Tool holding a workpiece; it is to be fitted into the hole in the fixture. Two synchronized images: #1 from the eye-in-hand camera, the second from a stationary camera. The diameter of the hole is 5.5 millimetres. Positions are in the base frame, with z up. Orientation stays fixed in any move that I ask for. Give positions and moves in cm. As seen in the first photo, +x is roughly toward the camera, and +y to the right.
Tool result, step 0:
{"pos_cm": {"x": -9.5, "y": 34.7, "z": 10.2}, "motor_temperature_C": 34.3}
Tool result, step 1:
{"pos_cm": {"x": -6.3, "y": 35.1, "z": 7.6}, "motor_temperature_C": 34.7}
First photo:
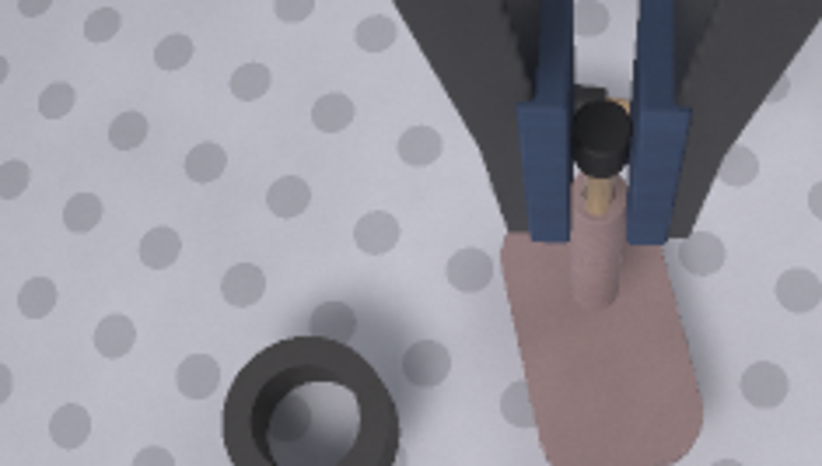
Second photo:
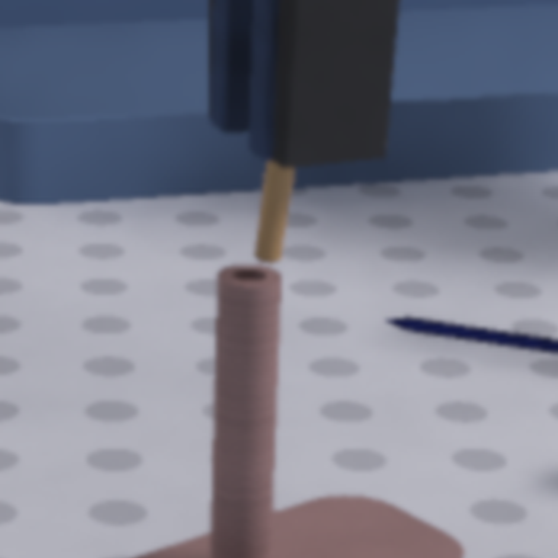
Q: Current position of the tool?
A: {"x": -6.3, "y": 35.1, "z": 7.6}
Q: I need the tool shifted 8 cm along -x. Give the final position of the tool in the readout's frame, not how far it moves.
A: {"x": -14.3, "y": 35.1, "z": 7.6}
